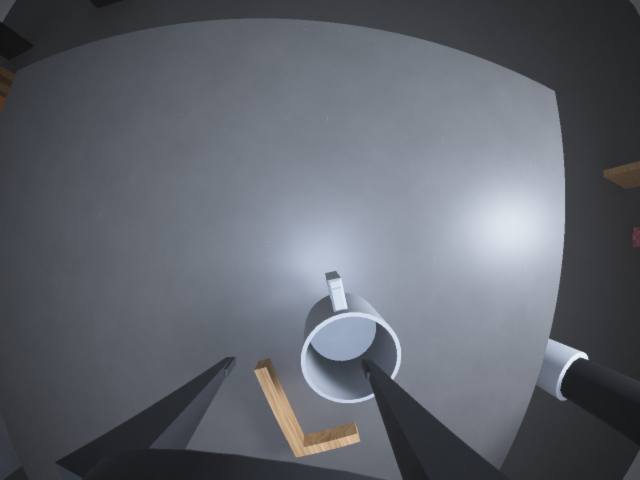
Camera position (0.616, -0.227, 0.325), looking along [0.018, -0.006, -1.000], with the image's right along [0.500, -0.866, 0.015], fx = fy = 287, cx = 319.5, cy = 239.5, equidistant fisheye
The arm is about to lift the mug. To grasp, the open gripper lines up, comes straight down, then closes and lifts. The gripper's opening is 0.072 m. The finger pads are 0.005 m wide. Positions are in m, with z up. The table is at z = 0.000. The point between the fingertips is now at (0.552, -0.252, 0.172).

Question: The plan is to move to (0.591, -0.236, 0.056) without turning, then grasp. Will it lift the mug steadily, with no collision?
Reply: No.
